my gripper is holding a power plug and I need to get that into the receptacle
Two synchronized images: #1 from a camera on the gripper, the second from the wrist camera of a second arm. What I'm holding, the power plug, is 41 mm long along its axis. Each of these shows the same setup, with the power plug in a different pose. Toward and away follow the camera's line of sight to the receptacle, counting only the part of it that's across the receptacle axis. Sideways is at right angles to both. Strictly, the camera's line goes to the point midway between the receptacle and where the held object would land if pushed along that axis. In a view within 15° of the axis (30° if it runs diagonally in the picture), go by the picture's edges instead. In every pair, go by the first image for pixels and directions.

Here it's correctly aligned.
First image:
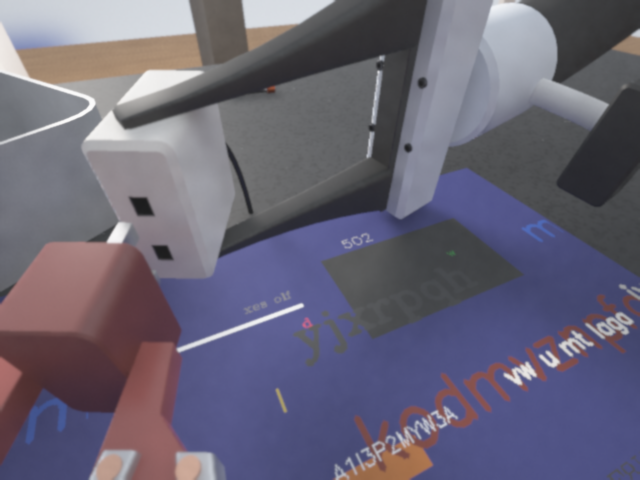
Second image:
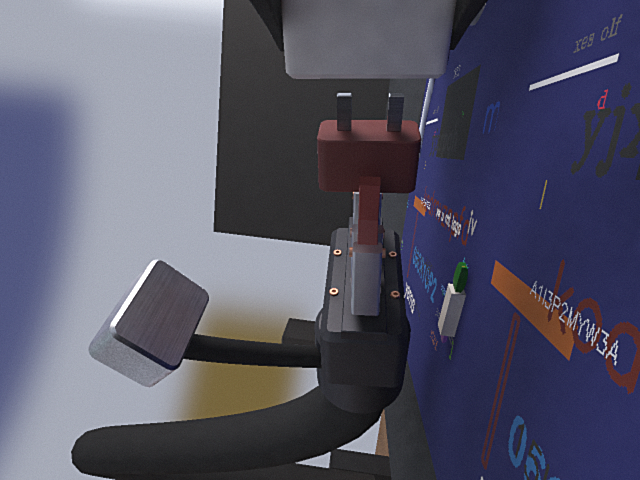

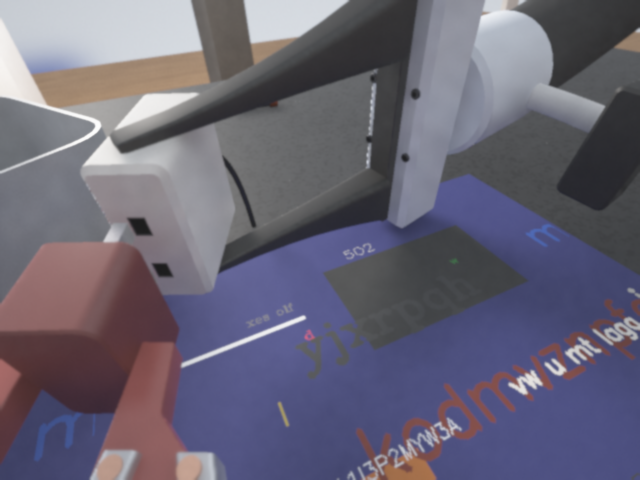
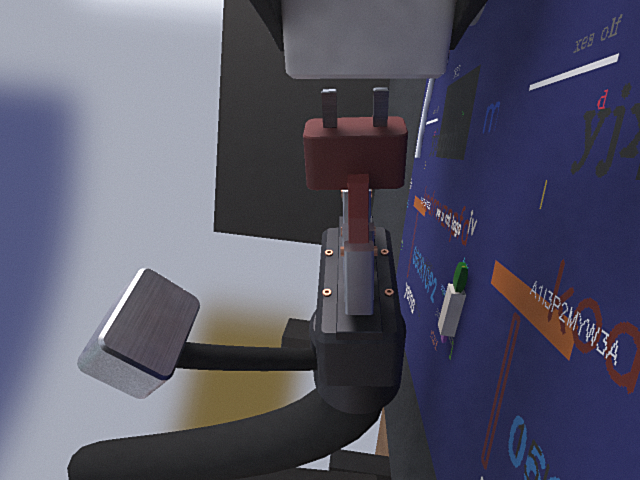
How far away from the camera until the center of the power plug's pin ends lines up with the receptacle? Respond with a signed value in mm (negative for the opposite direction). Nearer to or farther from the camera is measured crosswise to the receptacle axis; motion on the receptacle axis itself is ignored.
6

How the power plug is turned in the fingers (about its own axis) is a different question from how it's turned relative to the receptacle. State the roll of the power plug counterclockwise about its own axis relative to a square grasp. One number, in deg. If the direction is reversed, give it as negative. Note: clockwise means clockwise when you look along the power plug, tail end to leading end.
0.0

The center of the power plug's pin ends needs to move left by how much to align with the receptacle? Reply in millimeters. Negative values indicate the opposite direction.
-3

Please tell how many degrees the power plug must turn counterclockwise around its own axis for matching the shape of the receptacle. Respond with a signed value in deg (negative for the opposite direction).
2.5

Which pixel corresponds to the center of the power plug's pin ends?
(138, 254)

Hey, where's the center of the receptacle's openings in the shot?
(152, 250)

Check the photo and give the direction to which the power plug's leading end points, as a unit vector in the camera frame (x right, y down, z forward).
[-0.04, -0.71, 0.70]

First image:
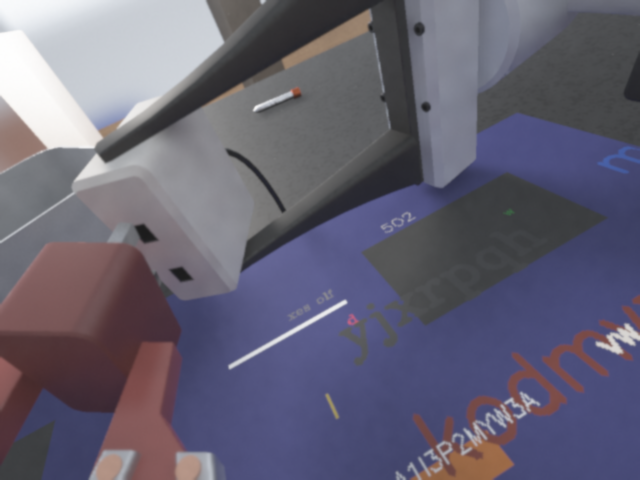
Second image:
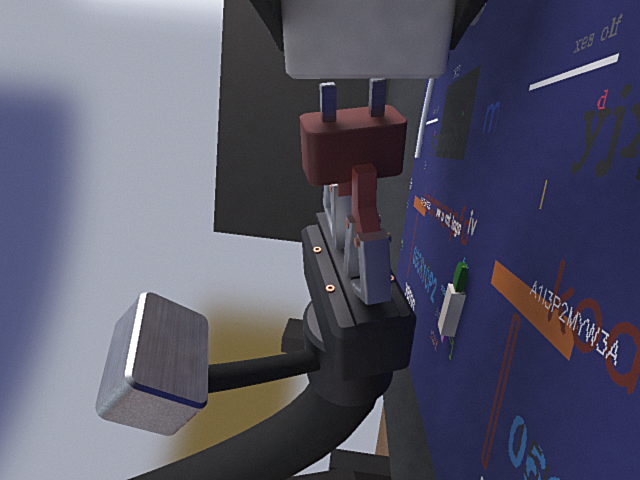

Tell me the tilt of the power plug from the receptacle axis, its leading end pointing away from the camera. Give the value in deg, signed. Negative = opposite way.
0.0

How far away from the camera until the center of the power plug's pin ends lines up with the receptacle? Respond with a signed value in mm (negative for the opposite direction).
4

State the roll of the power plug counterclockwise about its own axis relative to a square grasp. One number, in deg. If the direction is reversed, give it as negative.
0.0

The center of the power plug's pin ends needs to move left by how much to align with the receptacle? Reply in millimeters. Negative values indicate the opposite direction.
-6

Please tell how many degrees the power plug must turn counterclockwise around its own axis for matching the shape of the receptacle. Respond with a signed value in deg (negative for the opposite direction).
17.4

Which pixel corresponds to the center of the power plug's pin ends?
(142, 253)

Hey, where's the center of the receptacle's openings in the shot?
(163, 255)

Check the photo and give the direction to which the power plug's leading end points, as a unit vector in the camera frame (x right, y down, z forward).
[0.01, -0.72, 0.70]
